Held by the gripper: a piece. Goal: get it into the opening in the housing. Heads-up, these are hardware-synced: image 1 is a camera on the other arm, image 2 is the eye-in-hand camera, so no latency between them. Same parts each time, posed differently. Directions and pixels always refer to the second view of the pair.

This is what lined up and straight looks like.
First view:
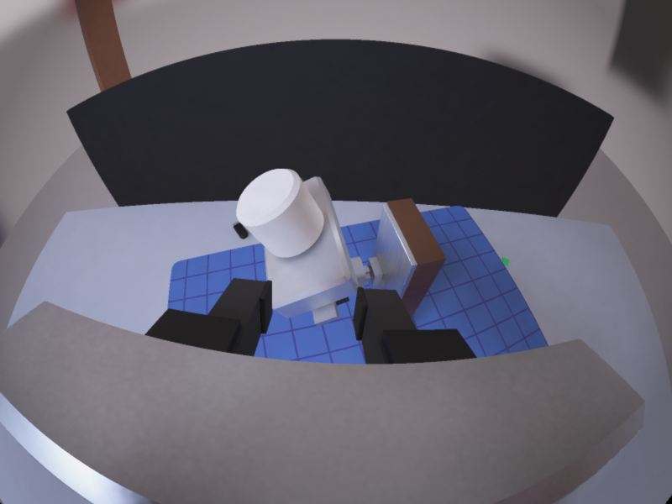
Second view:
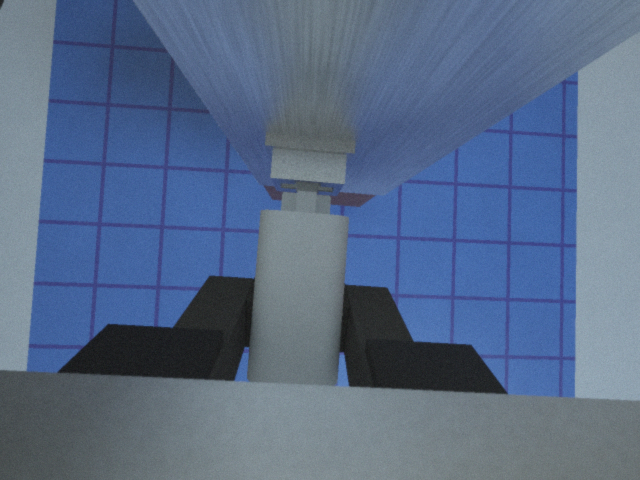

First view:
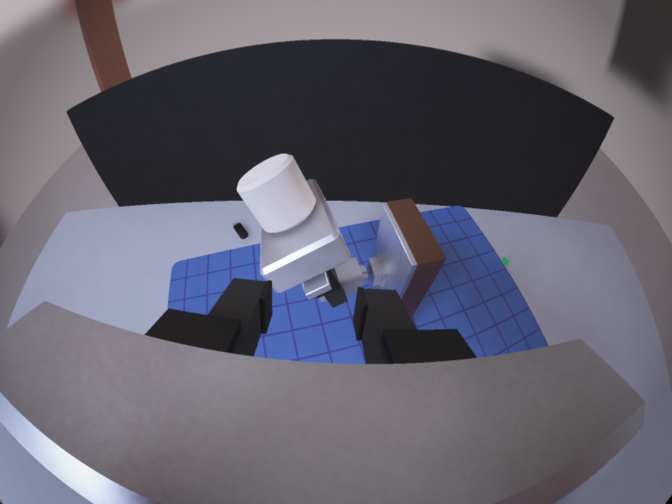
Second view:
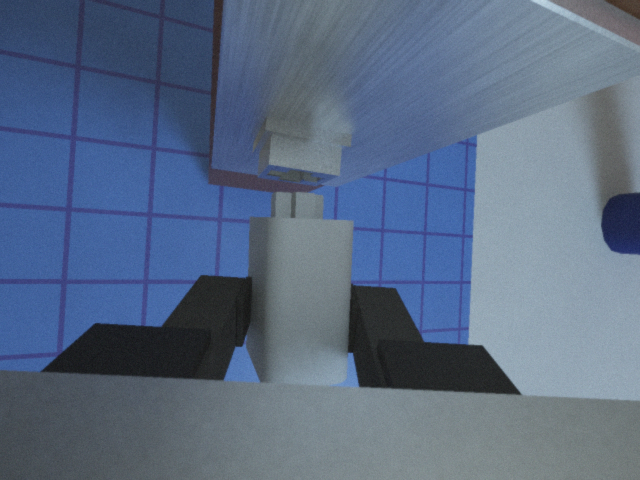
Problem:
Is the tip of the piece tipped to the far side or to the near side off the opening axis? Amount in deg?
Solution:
Near side, 4.2°

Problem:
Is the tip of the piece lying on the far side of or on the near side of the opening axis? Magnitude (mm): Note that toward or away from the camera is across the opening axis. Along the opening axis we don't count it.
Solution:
Near side, 2.9 mm

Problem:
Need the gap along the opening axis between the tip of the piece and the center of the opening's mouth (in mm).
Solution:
5.9 mm

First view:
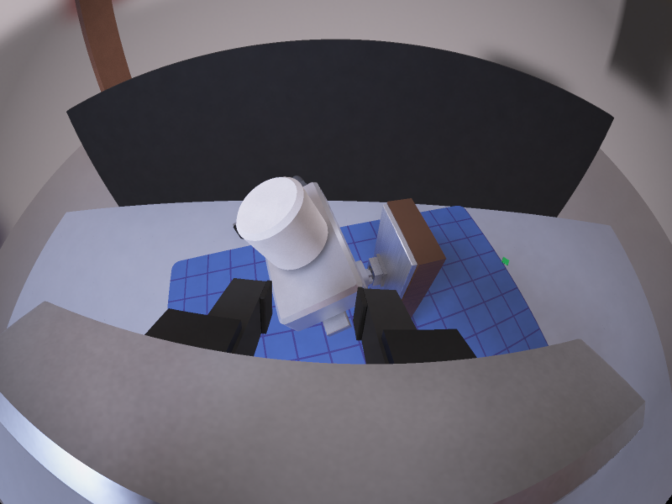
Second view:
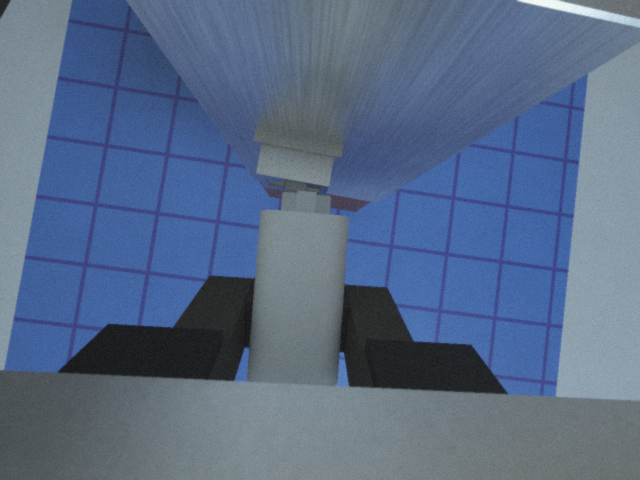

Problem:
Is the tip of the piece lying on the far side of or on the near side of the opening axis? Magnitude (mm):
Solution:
Near side, 1.2 mm

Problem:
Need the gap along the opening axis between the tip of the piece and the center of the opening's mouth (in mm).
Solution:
2.0 mm
